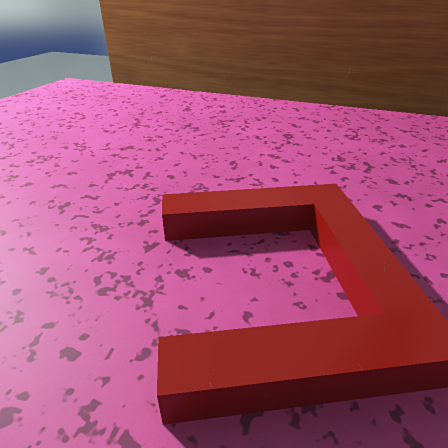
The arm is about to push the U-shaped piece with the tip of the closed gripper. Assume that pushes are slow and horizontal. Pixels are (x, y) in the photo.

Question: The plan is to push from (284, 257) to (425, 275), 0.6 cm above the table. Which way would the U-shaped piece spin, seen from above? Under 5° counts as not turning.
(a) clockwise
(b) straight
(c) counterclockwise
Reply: a
